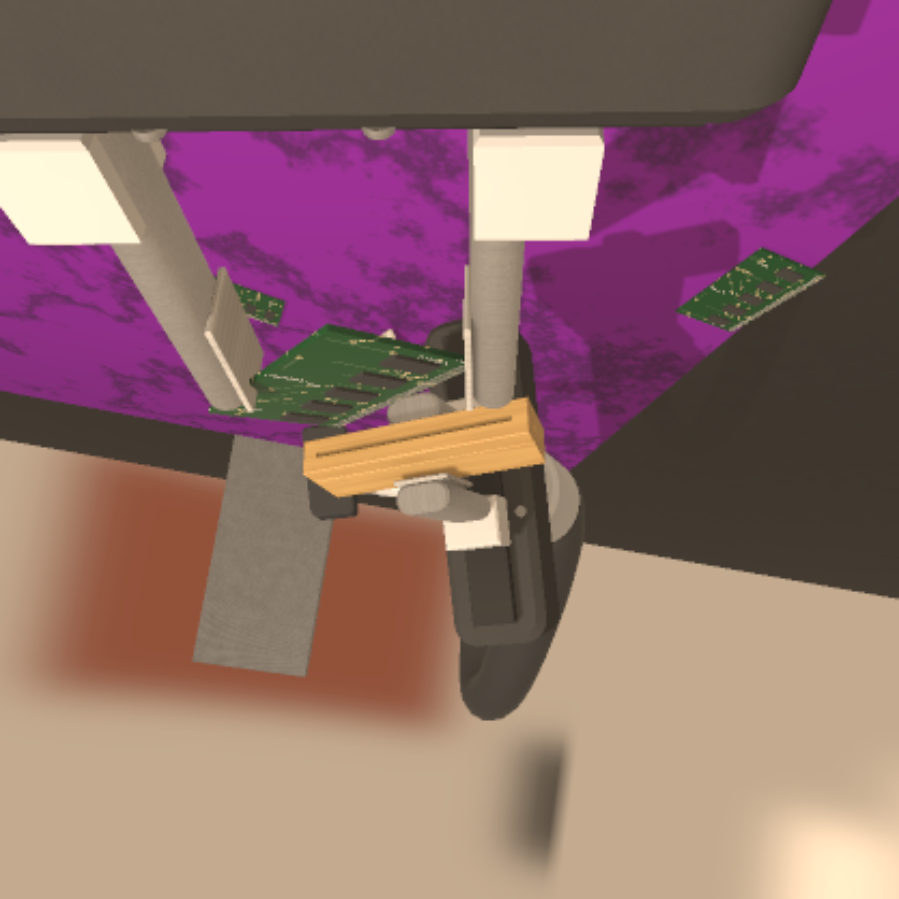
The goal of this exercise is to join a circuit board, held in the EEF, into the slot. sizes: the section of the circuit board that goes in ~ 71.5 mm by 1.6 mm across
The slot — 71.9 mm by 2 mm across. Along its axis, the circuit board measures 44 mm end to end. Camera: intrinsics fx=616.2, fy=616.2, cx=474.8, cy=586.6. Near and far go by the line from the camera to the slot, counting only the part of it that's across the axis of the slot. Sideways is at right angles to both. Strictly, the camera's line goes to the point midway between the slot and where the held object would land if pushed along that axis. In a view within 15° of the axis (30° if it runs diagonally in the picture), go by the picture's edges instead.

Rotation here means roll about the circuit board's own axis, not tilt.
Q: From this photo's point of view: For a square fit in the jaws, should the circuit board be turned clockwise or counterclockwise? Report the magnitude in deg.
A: clockwise, 6°
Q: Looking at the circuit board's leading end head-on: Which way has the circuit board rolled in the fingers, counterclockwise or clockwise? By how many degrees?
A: clockwise, 6°
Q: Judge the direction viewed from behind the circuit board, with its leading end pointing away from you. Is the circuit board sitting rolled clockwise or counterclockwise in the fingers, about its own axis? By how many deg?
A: counterclockwise, 6°
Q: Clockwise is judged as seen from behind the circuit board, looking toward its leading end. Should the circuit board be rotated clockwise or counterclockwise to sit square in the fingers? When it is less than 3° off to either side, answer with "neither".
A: clockwise
